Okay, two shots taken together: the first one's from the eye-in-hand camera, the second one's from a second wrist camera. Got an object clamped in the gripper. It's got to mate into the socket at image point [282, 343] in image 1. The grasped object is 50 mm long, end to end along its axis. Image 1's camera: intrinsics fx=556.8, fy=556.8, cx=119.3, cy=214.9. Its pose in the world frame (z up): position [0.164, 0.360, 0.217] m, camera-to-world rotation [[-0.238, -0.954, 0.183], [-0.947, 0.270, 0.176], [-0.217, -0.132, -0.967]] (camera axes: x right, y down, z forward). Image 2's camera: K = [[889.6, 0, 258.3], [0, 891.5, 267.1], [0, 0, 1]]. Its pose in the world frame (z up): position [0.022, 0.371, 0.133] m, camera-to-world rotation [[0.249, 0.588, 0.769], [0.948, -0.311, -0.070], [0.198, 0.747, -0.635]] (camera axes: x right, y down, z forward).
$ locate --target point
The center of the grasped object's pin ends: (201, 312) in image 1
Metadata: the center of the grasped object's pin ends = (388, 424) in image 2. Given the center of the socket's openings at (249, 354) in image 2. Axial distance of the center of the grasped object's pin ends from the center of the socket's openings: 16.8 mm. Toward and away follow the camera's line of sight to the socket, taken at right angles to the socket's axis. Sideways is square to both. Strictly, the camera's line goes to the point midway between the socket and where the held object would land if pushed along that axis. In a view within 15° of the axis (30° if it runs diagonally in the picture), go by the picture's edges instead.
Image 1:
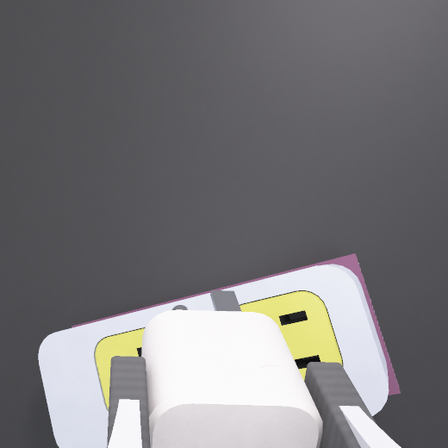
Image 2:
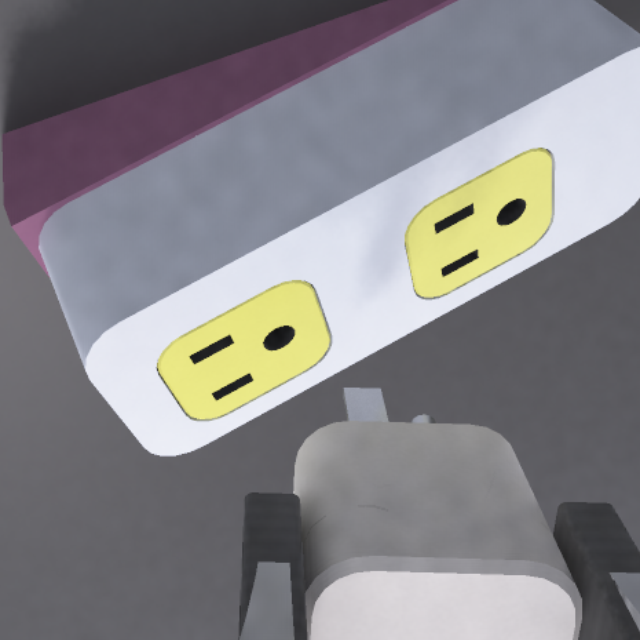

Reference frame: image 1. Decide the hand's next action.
Swing the object's rear end 22 degrees left and 25 degrees toward the top of the picture, pivoting on its tip. Roll it 23 degrees counterclockwise, as seen from its rear end. Shift the object 18.9 mm right and 9.7 mm toward the bottom of the picture. Then guide it straight in.
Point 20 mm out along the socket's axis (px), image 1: (269, 354)
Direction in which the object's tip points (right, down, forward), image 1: [0.01, -0.36, 0.93]
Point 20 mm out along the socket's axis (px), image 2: (299, 446)
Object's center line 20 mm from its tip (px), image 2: (405, 493)
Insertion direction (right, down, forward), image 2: [-0.40, -0.66, 0.63]
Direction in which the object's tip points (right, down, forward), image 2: [0.01, -0.36, 0.93]
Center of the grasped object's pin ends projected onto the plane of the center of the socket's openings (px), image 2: (343, 354)
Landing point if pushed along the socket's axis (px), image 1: (217, 307)
